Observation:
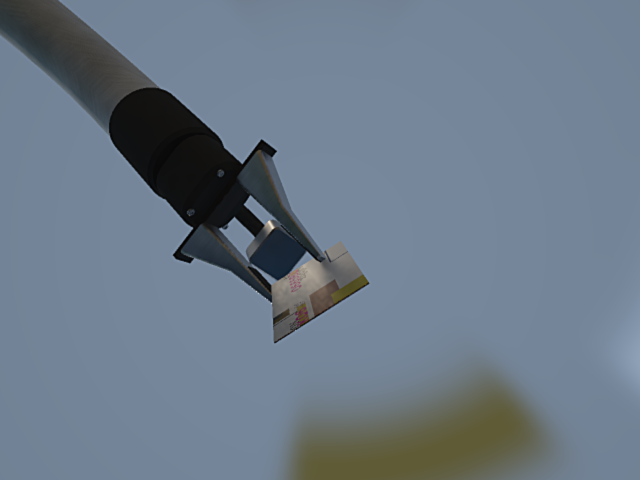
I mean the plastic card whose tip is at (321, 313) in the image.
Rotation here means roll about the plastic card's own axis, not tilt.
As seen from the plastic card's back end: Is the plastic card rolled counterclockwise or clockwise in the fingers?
counterclockwise
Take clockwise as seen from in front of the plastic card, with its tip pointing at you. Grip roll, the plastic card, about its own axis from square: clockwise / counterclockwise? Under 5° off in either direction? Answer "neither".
clockwise
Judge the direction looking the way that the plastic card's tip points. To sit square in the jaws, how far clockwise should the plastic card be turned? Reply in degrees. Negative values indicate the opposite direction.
19
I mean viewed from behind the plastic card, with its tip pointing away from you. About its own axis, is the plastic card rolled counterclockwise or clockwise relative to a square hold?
counterclockwise
